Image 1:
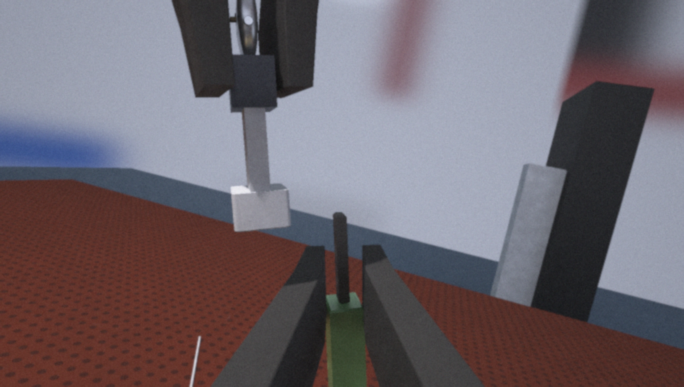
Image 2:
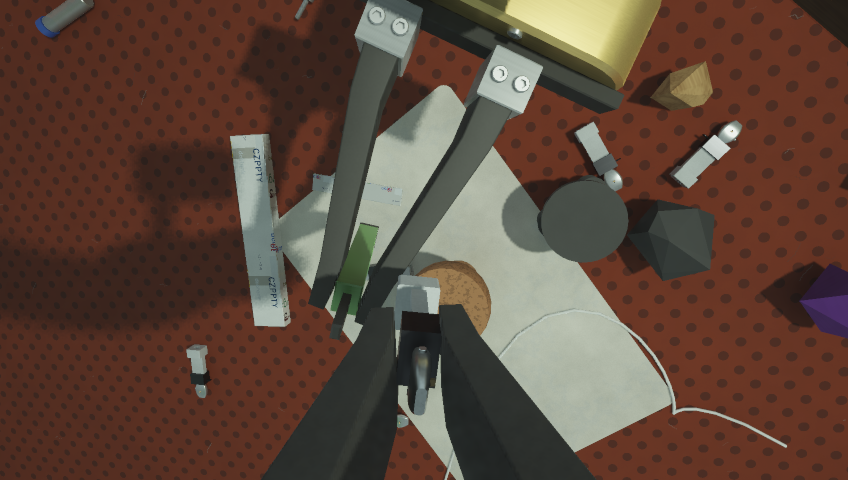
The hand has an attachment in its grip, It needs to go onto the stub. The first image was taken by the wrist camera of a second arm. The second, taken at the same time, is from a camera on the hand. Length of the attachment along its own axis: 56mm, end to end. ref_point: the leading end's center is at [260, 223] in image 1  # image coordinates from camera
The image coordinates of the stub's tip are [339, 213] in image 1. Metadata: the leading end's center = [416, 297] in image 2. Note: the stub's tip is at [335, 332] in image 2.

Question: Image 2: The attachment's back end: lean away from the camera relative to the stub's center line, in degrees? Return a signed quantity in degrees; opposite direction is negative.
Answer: 0
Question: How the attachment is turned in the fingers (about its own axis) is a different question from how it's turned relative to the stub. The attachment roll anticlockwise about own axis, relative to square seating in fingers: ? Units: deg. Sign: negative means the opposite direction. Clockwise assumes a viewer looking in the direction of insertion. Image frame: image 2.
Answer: -9
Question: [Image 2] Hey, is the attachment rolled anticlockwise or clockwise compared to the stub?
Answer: anticlockwise
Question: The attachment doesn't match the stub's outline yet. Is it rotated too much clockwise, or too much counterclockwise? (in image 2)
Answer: It's rotated too much counterclockwise.
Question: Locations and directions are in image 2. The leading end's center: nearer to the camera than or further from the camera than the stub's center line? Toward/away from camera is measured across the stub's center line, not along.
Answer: nearer
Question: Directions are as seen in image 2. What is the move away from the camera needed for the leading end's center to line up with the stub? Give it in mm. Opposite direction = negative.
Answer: 18.0
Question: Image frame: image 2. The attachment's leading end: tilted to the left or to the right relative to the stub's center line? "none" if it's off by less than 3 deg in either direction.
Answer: none
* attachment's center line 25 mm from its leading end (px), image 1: [253, 121]
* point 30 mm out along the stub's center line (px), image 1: [335, 115]
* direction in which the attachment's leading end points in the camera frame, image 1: [0.04, 0.99, 0.15]
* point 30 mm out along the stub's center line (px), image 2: [318, 383]
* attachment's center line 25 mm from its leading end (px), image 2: [417, 333]
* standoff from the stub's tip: 3.0 mm
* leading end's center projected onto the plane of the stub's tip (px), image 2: [415, 294]
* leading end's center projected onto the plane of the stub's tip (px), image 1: [261, 234]
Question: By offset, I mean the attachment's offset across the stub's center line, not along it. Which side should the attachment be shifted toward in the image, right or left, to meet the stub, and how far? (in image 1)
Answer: Right, 21.8 mm
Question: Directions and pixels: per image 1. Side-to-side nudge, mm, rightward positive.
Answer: 21.8 mm
